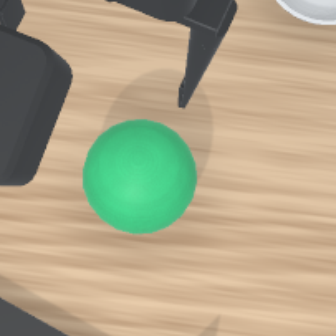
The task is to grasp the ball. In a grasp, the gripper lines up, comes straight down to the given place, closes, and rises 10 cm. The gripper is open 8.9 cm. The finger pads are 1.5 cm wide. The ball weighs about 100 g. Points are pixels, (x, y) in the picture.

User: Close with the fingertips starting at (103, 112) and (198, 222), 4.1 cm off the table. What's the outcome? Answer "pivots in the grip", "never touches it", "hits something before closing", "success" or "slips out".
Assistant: success
